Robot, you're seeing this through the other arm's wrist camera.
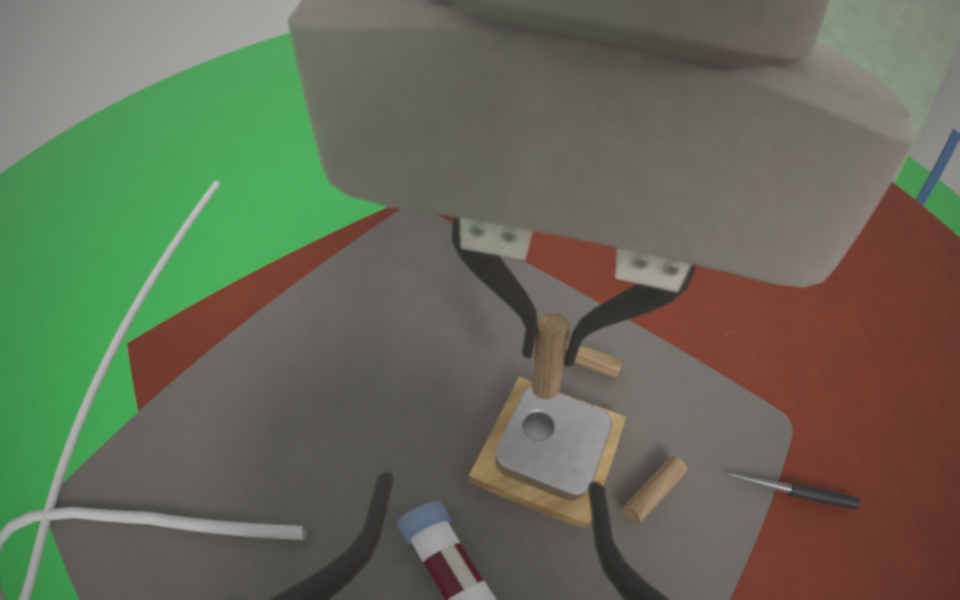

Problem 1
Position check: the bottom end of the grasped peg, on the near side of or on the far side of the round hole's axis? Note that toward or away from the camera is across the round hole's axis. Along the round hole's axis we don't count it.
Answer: Far side
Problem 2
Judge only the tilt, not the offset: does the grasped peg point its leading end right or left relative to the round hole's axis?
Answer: Right
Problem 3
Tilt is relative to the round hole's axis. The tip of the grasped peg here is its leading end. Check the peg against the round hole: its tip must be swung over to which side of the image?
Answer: Left
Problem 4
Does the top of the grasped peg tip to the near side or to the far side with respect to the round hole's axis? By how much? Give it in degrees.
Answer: Far side, 6°
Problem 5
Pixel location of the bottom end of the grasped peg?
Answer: (545, 388)
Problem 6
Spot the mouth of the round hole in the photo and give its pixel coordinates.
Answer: (538, 424)
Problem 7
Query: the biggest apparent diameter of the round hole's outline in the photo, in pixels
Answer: 31 px
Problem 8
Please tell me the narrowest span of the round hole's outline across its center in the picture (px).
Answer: 28 px
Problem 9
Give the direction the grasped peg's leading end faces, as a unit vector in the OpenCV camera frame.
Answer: [0.04, 0.75, 0.66]
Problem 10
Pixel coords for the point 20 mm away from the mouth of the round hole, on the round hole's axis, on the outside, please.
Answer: (545, 404)
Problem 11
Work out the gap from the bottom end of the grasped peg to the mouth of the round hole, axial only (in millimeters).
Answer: 26.5 mm
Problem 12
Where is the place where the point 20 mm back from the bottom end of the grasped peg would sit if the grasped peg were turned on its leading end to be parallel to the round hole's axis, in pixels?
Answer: (553, 361)
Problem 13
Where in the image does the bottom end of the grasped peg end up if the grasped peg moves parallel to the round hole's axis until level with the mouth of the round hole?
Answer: (537, 416)
